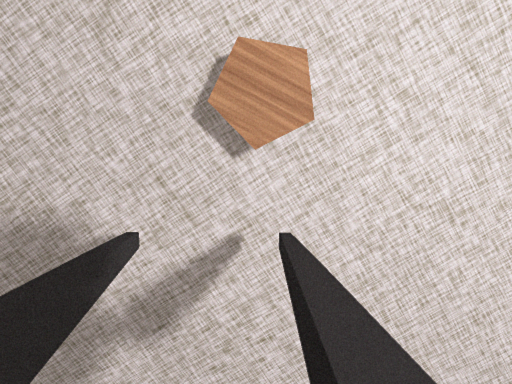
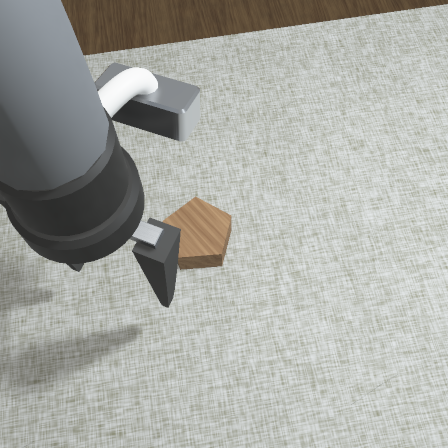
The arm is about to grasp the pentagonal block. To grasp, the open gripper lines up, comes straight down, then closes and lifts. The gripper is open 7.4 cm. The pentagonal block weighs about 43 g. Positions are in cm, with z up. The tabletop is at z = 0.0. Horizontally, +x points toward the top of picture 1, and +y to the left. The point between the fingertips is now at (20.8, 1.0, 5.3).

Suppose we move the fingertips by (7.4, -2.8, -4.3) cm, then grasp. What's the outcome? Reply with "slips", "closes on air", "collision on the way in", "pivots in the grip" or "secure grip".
secure grip
